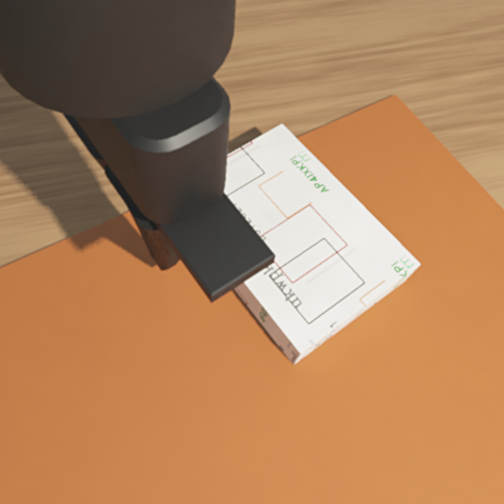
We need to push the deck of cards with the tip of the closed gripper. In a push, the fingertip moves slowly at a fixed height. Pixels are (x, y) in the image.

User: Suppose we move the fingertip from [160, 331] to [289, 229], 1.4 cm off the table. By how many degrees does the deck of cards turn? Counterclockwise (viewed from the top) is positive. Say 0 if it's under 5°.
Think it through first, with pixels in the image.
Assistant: In the image, it goes mostly right.
The center of mass is at [287, 234]. Projected to the push's height, it's at [288, 230].
The push's line passes through the center of mass.
Pushing right, through the center of mass, slides it with almost no turn.
Answer: 0
